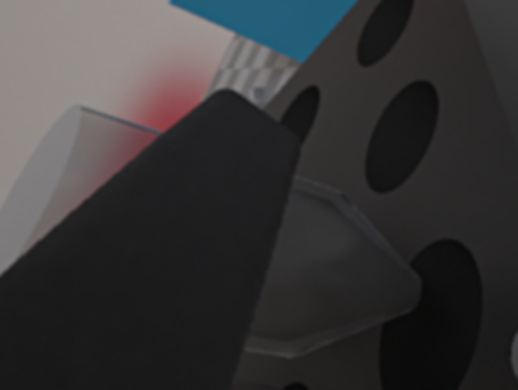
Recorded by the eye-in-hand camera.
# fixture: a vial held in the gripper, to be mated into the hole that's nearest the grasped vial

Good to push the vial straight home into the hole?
Not yet. Tilt the vial's rear end 4.6° toward the top of the picture and 4.3° to the far side, pivoting on its tip. Shift the vial 2 mm toward the bottom of the picture and 2 mm to the near side. Then slide it straight in.
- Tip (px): [409, 292]
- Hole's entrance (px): [428, 322]
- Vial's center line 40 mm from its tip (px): [60, 205]
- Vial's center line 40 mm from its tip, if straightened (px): [74, 165]
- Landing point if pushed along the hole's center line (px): [423, 297]
